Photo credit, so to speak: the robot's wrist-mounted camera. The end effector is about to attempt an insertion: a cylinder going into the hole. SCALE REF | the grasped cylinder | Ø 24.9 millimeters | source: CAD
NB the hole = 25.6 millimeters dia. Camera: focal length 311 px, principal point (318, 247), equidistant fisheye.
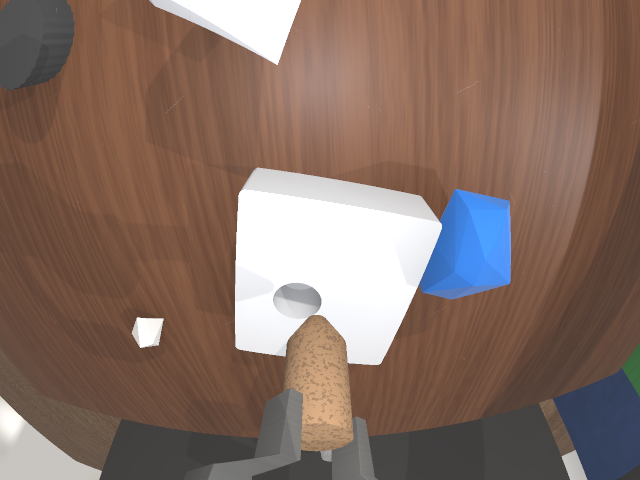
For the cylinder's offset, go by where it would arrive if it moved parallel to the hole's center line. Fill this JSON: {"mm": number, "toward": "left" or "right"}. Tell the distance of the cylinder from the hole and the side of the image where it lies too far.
{"mm": 9.9, "toward": "right"}
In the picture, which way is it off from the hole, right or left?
right
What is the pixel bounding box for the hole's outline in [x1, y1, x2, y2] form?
[273, 282, 321, 318]
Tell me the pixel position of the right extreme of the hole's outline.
(321, 302)
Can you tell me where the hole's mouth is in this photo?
(297, 301)
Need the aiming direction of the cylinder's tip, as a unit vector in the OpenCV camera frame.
[0.00, -0.52, 0.85]
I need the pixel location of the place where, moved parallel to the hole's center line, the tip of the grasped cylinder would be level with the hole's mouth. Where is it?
(316, 290)
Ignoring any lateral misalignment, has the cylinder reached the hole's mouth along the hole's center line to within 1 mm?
no
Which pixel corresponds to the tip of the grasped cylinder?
(316, 322)
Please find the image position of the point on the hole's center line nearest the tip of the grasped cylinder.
(294, 334)
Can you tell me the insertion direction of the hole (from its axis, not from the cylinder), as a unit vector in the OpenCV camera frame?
[0.00, -0.52, 0.85]
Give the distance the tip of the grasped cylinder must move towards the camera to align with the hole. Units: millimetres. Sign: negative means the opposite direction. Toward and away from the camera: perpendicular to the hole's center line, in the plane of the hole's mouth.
-8.6
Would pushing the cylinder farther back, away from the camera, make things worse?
No
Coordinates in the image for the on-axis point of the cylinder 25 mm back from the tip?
(316, 366)
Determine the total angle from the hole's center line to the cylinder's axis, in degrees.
0
